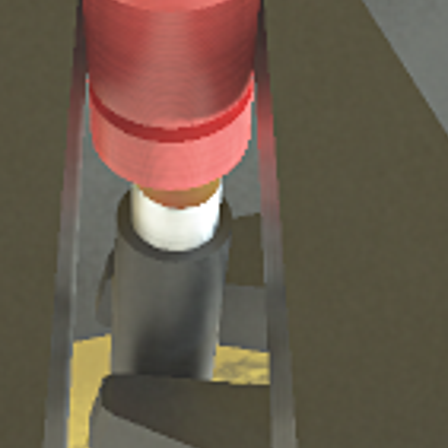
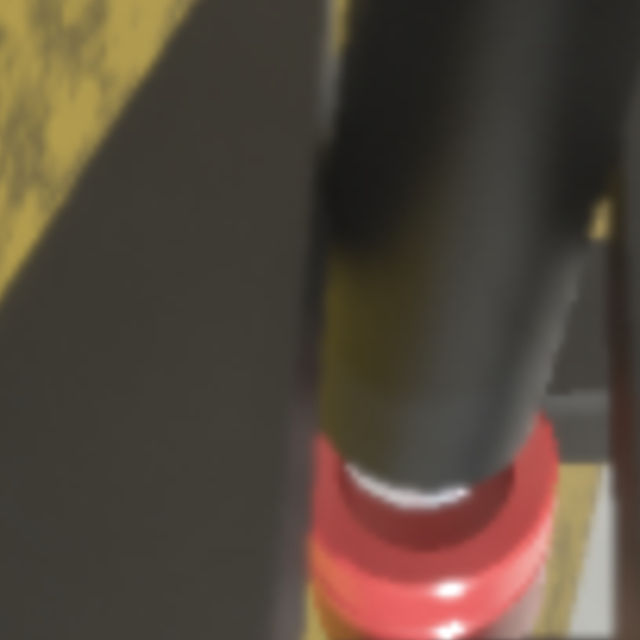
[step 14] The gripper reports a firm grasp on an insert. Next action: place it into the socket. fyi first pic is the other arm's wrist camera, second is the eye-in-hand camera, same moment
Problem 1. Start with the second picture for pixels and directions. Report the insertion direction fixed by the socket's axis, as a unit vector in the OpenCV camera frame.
[0.00, 0.49, 0.87]

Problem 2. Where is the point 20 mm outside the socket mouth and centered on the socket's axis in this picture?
(422, 324)

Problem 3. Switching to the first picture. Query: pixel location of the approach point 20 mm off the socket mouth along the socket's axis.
(170, 255)

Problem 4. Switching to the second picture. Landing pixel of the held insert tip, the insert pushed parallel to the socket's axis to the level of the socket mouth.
(417, 476)

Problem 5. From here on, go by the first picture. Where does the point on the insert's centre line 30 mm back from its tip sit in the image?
(161, 361)

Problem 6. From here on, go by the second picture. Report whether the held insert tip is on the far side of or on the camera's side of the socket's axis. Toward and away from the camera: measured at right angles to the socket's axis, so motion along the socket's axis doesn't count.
camera's side

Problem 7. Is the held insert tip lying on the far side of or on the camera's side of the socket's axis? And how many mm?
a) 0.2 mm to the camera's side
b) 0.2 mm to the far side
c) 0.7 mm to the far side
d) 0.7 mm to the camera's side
d

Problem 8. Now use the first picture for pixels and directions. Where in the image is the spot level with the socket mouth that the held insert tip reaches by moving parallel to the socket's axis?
(178, 126)

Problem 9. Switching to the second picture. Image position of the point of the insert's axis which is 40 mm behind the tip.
(497, 16)

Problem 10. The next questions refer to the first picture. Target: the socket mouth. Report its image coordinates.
(170, 129)

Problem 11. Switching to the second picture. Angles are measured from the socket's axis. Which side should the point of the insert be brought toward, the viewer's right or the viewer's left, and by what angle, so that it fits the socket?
The viewer's right, 5°

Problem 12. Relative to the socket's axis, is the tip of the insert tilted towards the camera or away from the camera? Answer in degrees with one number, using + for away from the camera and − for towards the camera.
-3

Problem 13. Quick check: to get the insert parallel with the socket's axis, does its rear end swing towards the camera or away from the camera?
towards

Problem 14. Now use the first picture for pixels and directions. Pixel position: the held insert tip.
(177, 176)

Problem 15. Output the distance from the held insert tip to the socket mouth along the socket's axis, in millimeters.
7.5 mm

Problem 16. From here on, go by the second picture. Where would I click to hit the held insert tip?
(416, 429)

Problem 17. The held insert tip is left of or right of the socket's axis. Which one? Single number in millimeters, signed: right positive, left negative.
-0.4

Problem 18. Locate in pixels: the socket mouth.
(425, 463)

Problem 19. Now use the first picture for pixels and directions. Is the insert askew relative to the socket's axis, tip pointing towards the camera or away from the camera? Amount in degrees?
away, 5°

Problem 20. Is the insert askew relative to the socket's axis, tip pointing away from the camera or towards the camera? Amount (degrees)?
away, 5°
